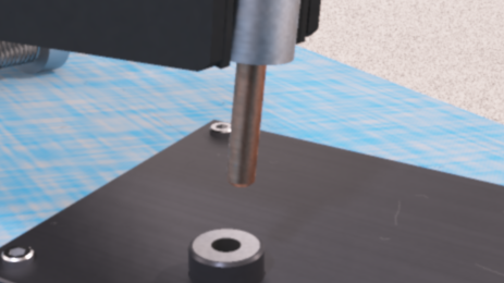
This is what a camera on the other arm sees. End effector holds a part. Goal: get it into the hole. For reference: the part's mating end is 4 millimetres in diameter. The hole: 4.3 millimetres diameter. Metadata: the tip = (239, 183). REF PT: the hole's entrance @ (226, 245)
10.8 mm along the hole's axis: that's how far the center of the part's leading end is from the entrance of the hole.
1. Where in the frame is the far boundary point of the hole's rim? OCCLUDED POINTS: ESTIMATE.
(226, 238)
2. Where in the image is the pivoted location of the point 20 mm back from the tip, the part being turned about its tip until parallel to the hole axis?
(238, 43)
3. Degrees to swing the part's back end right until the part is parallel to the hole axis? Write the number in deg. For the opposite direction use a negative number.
-6
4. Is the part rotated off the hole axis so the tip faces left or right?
Left
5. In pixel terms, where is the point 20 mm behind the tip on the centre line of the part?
(253, 39)
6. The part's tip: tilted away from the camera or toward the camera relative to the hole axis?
Toward
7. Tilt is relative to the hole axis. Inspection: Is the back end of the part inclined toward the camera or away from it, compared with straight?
The back end is inclined 5° away from the camera.
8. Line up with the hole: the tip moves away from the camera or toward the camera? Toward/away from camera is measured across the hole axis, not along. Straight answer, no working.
Away
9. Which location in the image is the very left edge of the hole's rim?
(211, 245)
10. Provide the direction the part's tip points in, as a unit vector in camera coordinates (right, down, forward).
[-0.07, 0.95, 0.32]
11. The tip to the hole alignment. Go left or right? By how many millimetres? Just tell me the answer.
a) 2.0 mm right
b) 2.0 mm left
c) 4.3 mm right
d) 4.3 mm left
b
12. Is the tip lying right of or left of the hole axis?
Right
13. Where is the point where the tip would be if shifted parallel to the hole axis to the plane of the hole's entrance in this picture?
(240, 252)
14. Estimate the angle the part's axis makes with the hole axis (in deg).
8°
